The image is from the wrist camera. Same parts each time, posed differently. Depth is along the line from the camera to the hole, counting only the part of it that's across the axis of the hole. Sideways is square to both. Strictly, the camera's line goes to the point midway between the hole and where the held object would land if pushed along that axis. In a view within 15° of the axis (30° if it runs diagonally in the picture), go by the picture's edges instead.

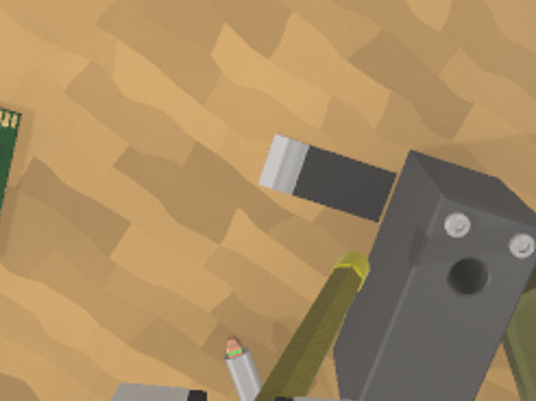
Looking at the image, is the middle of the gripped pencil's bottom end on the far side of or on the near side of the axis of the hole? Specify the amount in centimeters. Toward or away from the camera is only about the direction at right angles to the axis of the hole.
1.49 cm to the near side

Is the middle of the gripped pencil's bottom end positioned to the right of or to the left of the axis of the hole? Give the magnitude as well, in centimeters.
2.25 cm left

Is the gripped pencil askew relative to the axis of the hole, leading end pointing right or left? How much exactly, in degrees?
14° right

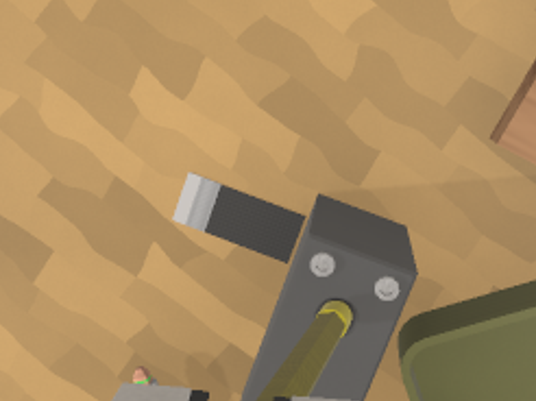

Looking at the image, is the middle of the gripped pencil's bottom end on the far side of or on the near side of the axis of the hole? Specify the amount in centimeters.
0.17 cm to the near side

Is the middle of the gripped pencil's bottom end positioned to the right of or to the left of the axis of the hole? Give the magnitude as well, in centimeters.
0.00 cm

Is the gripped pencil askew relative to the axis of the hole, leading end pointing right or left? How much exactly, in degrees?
8° right
